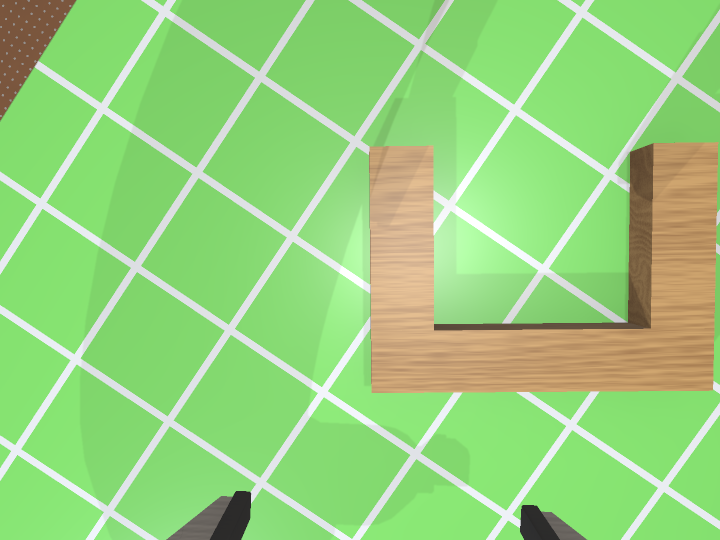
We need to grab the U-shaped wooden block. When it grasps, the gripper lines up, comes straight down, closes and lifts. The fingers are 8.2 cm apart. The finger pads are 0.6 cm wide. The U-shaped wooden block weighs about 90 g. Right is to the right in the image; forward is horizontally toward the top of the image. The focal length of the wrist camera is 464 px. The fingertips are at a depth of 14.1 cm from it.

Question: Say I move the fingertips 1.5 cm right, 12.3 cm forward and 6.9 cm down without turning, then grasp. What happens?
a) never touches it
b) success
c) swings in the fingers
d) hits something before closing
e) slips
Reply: b

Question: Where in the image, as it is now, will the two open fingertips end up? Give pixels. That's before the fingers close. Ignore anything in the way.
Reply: (320, 147) and (506, 155)
